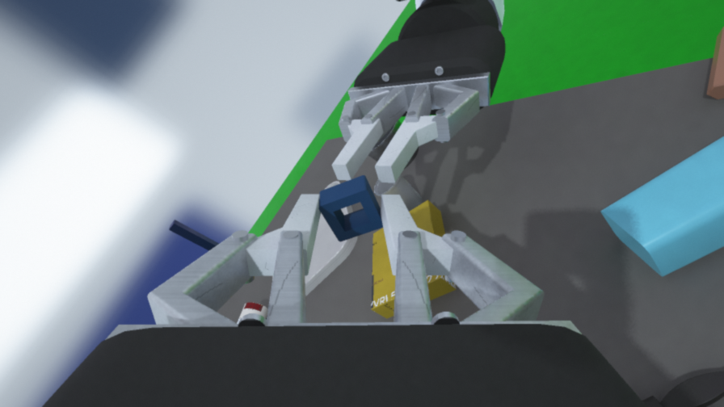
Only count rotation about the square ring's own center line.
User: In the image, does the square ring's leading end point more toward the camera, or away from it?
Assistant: Away

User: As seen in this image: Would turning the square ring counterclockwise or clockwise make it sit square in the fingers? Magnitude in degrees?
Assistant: 23.1° clockwise
